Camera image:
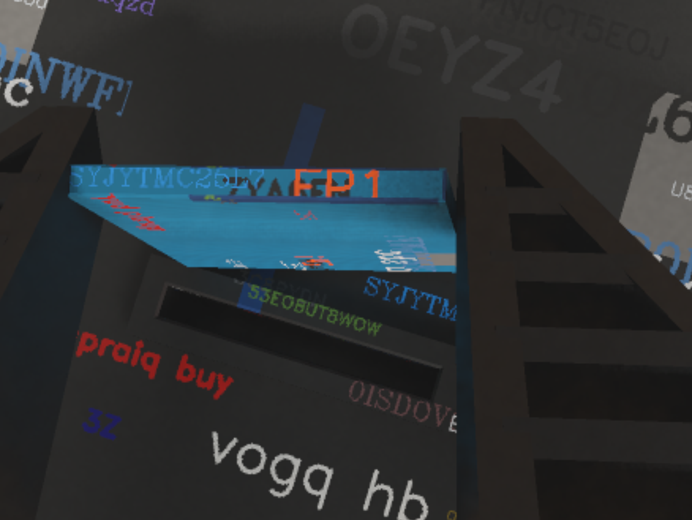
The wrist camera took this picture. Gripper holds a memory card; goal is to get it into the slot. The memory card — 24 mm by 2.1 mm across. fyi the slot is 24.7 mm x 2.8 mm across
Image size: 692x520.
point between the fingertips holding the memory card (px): [279, 159]
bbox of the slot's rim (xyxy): [157, 285, 439, 400]
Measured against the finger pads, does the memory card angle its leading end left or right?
right
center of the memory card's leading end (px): [326, 257]
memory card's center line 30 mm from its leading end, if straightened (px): [297, 214]
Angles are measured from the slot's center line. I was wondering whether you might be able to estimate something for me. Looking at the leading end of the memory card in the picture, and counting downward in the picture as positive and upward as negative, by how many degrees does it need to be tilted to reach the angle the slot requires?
-3°
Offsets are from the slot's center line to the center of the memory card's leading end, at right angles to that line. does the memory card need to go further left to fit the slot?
yes
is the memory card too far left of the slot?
no
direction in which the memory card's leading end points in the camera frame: [0.11, 0.17, 0.98]
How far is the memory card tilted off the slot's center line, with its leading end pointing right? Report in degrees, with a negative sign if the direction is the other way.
5
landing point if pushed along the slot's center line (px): [328, 260]
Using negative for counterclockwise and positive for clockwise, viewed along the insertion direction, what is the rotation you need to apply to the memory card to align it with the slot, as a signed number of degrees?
+15°
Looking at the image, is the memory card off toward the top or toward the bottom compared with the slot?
It's off toward the top of the image.
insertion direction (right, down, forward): [0.03, 0.11, 0.99]
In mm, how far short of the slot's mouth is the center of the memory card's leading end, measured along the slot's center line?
Can't tell exactly from nearly end-on: probably 0 to 9 mm. A look from the side would settle it.
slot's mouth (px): [297, 342]
